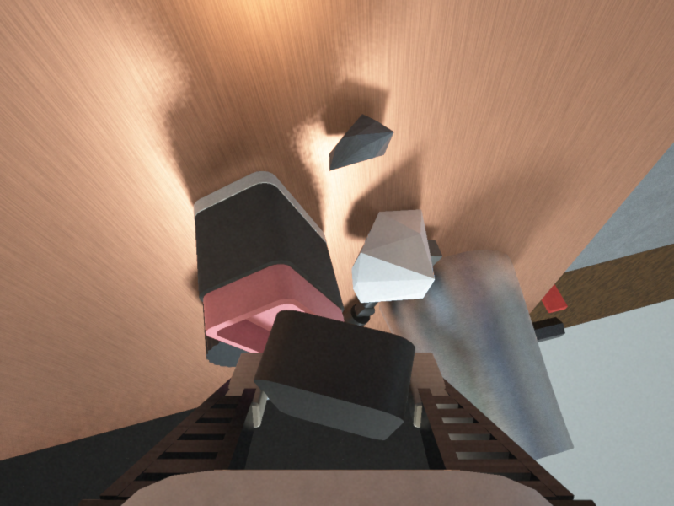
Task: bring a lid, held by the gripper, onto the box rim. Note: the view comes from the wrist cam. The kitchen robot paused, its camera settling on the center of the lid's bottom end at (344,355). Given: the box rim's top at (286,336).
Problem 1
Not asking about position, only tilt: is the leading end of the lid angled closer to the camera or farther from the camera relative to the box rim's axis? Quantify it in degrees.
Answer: 2° closer

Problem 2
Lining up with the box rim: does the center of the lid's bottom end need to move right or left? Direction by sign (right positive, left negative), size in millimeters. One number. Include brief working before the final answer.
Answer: Leading end at (344,355), box rim at (286,336)
Gap along the axis ≈ 15.1 mm
Pushed straight on, it lands at (332,309)
Its miss has a component of 51.3 px right
Scale that way ≈ 3.06 px/mm
Offset = 51.3 / 3.06 = 16.8 mm
So: -16.8

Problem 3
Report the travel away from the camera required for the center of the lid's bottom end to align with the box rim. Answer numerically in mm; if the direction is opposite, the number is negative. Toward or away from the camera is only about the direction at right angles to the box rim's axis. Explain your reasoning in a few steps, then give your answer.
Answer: Leading end at (344,355), box rim at (286,336)
Gap along the axis ≈ 15.1 mm
Pushed straight on, it lands at (332,309)
Its miss has a component of 15.9 px closer to the camera
Scale that way ≈ 1.17 px/mm
Offset = 15.9 / 1.17 = 13.6 mm
So: 13.6

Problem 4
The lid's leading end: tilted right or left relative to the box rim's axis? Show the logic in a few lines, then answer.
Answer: Leading end at (344,355)
10 mm back along its center line: (335,389)
If it were straight, that would be at (352,389)
The difference has a component of 16.5 px left
At about 3.53 px/mm, that's 16.5 / 3.53 = 4.7 mm
Its tail end leans asin(4.7 / 10) = 28° that way, so its leading end points right
So: right

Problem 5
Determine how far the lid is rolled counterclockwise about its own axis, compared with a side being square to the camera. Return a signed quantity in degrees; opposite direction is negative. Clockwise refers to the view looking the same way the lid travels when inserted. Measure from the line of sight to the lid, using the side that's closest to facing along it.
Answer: 4

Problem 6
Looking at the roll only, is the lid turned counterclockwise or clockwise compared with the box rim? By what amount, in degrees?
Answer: 21° clockwise
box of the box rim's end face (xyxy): [199, 295, 351, 365]
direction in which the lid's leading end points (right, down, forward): [0.25, -0.84, 0.48]
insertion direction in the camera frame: [-0.23, -0.82, 0.52]
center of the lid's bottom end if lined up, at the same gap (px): (293,380)
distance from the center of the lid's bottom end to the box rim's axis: 21.6 mm
